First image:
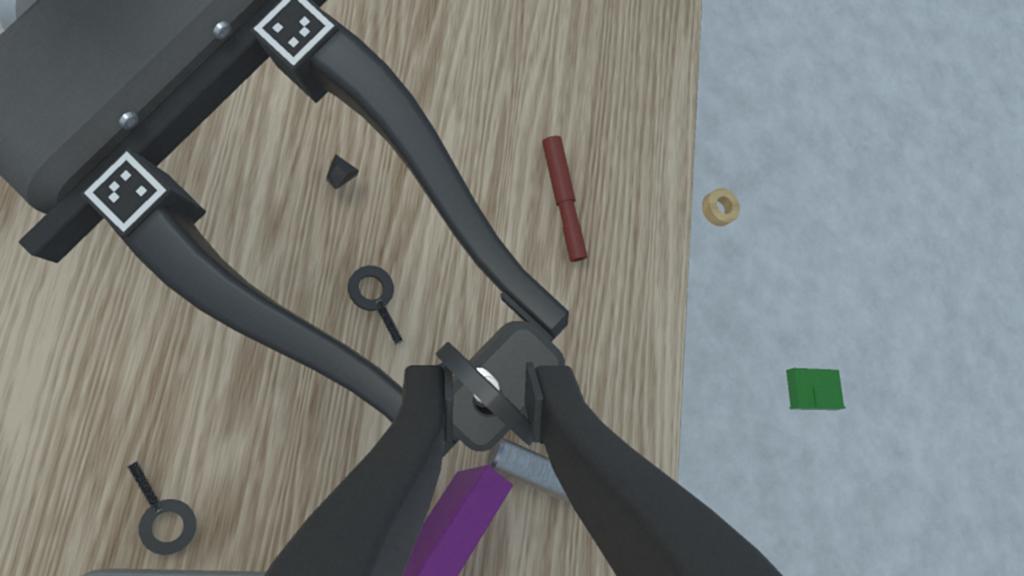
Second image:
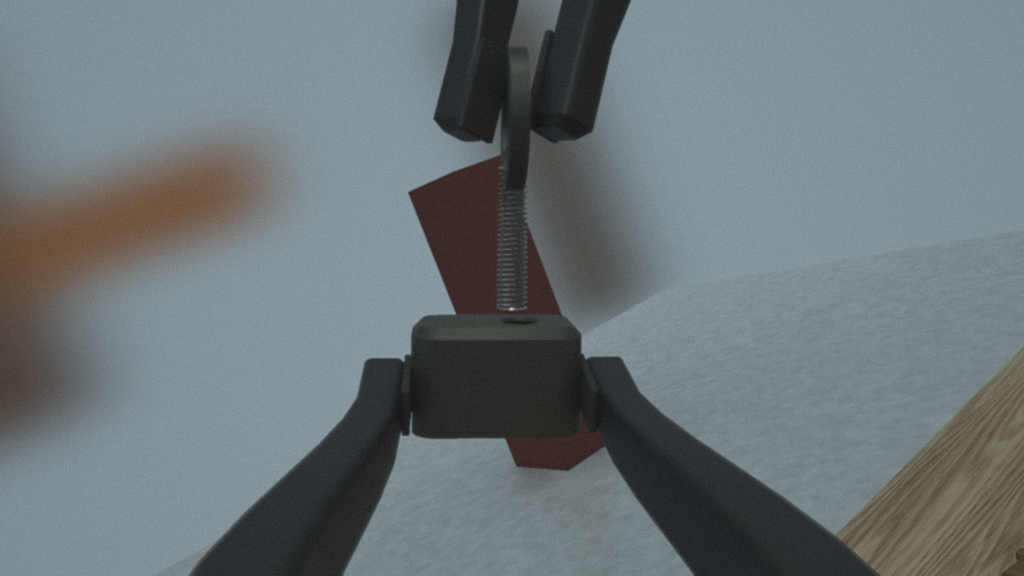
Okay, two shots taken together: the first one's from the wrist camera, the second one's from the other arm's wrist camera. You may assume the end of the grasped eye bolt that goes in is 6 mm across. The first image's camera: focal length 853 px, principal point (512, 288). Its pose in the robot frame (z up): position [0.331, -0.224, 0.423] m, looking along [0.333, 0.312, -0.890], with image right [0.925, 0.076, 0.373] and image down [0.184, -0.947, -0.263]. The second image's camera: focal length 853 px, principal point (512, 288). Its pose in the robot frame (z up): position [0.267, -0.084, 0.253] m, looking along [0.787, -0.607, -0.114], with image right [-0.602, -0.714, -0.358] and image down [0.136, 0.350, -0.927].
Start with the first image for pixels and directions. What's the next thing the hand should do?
Move the grasped eye bolt 2.6 mm right and 5.4 mm down in the image. Then slide it straight in.
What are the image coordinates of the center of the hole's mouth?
(488, 401)
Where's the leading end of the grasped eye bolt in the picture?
(479, 380)
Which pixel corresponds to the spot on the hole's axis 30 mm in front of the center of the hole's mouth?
(497, 414)
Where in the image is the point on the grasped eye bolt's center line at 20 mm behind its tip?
(484, 386)
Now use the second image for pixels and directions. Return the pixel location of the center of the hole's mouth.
(519, 320)
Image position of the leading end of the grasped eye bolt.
(511, 308)
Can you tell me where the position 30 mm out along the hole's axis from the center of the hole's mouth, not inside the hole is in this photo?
(522, 168)
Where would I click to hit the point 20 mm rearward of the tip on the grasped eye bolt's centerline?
(513, 204)
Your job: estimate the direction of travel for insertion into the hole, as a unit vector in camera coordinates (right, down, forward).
[-0.01, 0.99, 0.14]
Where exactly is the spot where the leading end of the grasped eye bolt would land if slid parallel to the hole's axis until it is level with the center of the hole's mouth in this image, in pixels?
(511, 326)
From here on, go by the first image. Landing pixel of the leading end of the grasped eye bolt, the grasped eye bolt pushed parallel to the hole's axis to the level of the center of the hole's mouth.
(478, 379)
